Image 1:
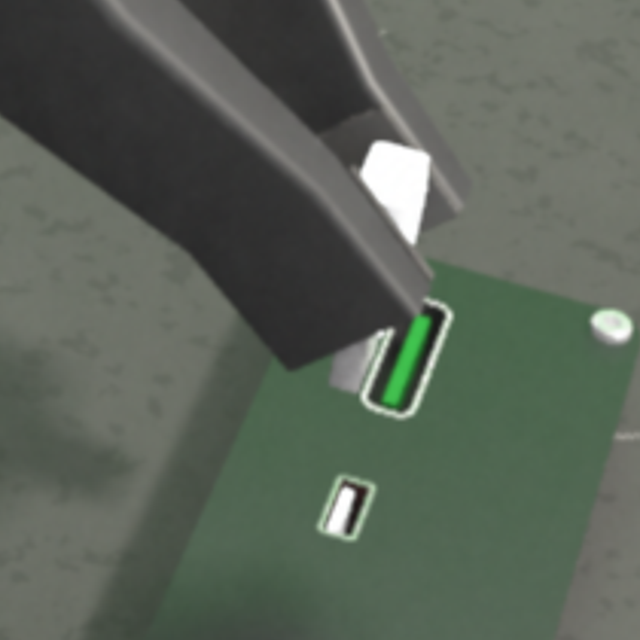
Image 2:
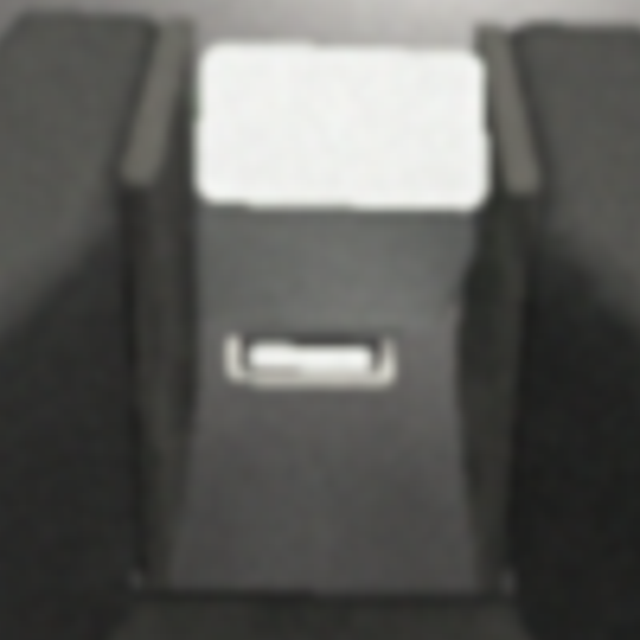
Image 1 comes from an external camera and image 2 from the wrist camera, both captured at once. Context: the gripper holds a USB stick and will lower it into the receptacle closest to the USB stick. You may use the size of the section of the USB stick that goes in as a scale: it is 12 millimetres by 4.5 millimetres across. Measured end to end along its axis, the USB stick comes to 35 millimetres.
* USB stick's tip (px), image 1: [352, 365]
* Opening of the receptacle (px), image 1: [346, 507]
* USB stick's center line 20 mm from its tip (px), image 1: [374, 259]
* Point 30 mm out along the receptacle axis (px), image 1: [379, 357]
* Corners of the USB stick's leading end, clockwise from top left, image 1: [348, 336], [377, 344], [357, 394], [327, 385]
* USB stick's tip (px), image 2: [315, 307]
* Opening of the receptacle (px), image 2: [311, 346]
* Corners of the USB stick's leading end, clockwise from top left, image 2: [227, 273], [404, 278], [404, 342], [225, 338]
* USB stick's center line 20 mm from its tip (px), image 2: [328, 220]
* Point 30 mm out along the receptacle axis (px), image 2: [318, 244]
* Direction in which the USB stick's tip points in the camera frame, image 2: [-0.06, 0.29, 0.95]
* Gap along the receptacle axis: 27 mm
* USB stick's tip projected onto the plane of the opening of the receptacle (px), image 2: [310, 388]
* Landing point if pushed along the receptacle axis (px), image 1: [324, 500]
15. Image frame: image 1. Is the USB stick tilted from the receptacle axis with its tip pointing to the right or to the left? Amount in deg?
0 degrees
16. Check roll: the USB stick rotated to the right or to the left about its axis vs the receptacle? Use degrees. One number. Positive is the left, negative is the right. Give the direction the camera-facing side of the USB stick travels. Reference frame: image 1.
0
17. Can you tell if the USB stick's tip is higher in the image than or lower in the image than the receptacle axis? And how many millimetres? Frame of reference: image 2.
4 mm lower
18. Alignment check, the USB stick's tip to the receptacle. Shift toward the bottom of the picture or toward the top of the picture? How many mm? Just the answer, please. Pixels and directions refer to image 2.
4 mm up
